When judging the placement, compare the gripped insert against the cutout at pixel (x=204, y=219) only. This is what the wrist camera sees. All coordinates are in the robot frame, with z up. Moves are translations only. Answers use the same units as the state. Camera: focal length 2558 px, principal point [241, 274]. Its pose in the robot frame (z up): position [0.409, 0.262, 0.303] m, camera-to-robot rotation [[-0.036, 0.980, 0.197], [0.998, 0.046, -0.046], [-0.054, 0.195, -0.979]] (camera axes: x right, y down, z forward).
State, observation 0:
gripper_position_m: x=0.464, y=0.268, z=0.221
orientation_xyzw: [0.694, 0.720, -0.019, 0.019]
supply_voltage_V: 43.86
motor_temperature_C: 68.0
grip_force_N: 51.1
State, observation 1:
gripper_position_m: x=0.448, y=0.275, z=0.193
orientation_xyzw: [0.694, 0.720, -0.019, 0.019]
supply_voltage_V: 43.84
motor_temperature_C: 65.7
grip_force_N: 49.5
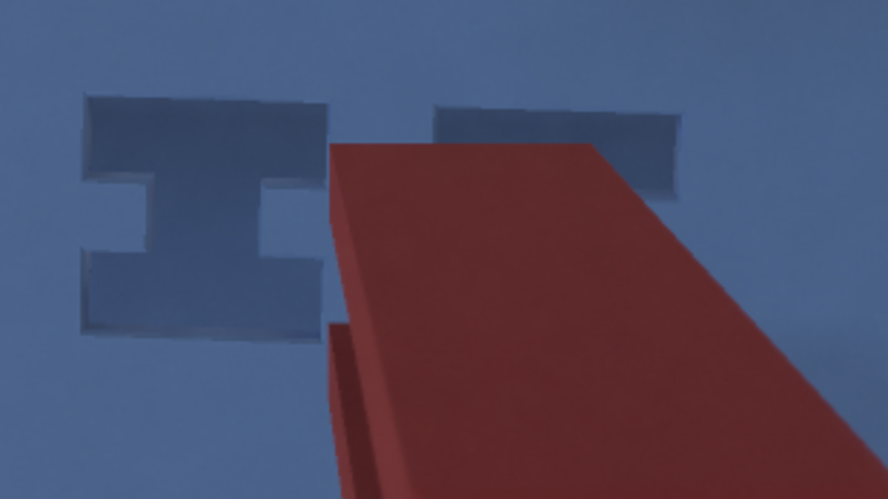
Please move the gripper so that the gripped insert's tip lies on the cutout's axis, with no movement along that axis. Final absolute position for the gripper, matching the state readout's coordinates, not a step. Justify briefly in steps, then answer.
Now at x=0.448, y=0.275, z=0.193
Move by x=0.003, y=-0.022, z=0.000
x: 0.448 + 0.003 = 0.451
y: 0.275 - 0.022 = 0.253
z: 0.193 + 0.000 = 0.193
Answer: x=0.451, y=0.253, z=0.193
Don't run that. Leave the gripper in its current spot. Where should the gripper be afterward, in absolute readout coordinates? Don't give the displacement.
x=0.448, y=0.275, z=0.193
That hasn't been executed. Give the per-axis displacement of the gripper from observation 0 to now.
x=-0.016, y=0.007, z=-0.028
